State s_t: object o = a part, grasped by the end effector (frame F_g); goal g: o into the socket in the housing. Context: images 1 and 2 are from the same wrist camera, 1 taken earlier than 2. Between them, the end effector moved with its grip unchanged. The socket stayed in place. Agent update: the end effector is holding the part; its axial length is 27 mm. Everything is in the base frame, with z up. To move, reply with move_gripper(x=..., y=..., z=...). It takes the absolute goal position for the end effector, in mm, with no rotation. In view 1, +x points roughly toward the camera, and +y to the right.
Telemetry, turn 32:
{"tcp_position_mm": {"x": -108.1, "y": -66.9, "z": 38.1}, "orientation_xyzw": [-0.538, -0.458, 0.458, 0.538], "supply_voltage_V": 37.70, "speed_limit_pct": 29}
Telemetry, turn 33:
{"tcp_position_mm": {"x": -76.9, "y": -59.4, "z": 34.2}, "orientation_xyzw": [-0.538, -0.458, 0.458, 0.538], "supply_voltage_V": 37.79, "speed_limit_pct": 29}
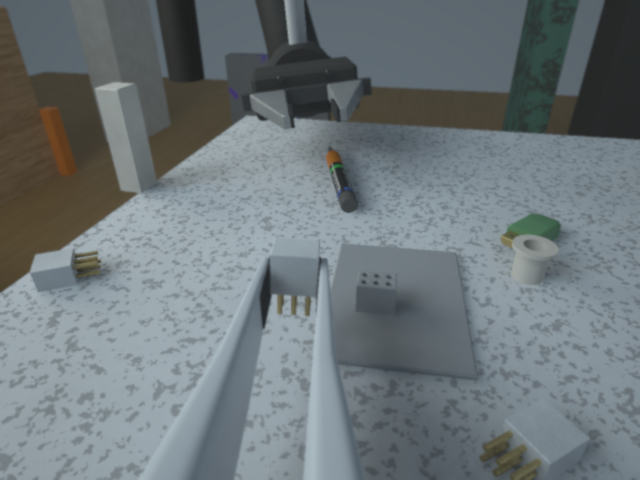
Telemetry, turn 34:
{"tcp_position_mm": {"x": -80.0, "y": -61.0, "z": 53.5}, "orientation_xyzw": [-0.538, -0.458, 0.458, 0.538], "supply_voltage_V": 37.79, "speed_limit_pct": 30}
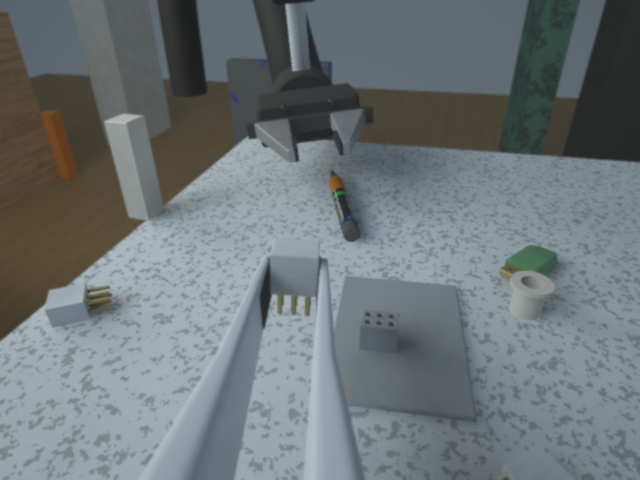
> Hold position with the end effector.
move_gripper(x=-80.0, y=-61.0, z=53.5)
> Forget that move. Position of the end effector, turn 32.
{"x": -108.1, "y": -66.9, "z": 38.1}
